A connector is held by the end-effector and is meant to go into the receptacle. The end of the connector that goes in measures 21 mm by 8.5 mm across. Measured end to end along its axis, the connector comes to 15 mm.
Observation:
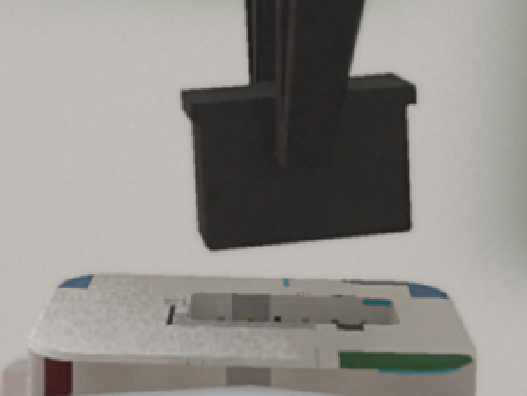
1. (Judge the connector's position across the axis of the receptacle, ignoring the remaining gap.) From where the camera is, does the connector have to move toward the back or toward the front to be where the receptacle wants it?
back
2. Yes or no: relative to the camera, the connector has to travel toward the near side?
No
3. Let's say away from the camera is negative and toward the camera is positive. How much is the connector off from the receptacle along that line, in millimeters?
+2.0 mm
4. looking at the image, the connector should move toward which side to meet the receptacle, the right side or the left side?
the left side
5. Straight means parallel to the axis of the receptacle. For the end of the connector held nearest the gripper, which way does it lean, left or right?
left
